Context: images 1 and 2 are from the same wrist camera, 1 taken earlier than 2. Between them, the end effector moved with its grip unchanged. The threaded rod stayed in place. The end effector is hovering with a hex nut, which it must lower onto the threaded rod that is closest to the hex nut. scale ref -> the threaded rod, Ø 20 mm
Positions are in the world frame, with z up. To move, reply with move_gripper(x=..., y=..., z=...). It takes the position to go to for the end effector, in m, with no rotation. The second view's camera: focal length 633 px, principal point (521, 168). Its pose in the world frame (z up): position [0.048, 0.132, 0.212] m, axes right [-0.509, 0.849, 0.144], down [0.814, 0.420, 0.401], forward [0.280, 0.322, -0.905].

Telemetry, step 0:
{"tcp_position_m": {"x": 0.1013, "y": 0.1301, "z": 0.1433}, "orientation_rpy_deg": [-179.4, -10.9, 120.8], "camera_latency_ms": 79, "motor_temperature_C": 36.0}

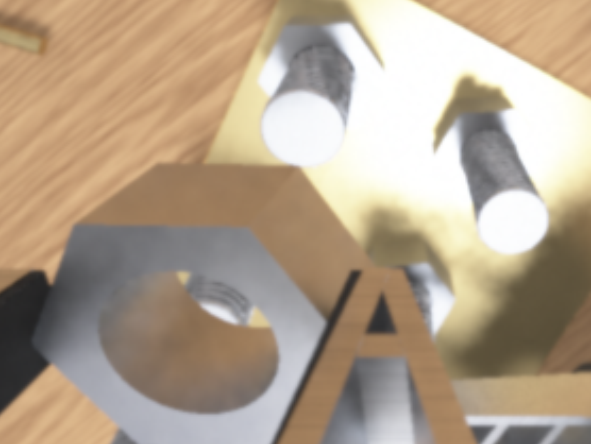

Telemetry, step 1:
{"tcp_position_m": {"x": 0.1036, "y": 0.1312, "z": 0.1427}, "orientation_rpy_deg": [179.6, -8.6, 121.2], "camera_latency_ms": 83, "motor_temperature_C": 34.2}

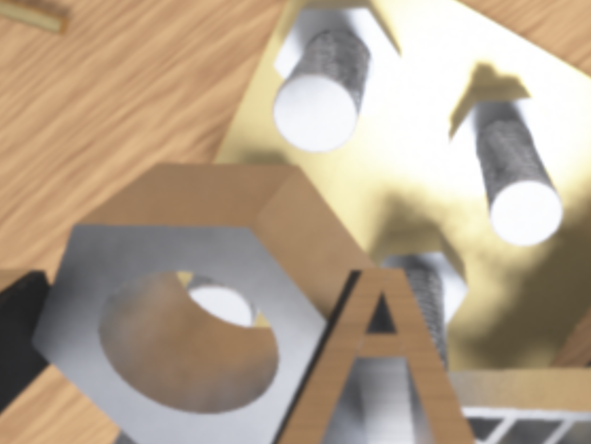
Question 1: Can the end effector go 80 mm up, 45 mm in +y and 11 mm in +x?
move_gripper(x=0.1146, y=0.1762, z=0.2227)

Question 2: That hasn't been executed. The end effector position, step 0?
{"x": 0.1013, "y": 0.1301, "z": 0.1433}

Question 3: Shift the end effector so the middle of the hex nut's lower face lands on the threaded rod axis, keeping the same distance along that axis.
move_gripper(x=0.1029, y=0.1308, z=0.1427)
